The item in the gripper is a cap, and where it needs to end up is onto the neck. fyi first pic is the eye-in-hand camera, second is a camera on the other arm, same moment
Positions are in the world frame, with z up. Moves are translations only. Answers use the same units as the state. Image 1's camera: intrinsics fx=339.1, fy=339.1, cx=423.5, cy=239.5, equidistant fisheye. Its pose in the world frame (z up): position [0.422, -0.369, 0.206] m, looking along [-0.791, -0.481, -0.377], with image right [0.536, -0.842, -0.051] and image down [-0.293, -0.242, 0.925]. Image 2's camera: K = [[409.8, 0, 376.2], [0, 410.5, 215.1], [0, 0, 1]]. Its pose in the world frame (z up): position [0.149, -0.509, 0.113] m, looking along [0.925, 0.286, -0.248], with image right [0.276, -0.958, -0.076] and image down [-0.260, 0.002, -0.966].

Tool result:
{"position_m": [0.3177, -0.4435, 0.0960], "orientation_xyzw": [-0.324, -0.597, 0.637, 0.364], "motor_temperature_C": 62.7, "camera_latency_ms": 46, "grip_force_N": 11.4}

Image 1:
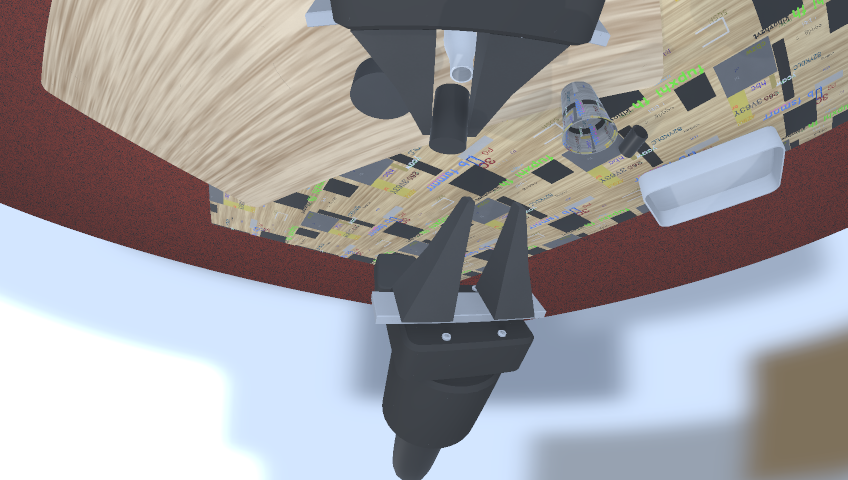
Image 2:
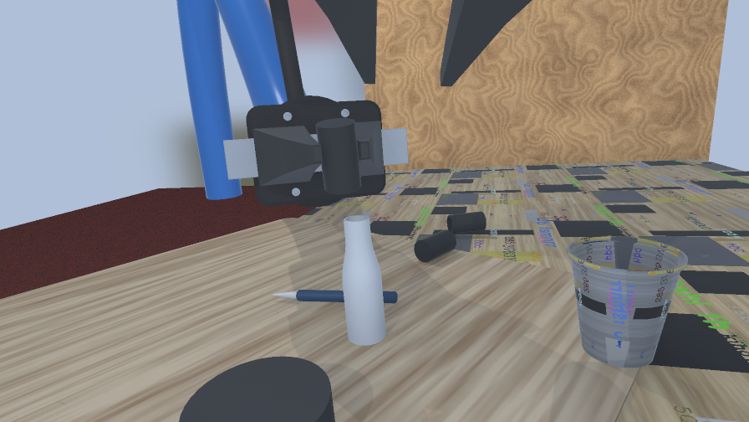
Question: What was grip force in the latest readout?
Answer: 11.4 N
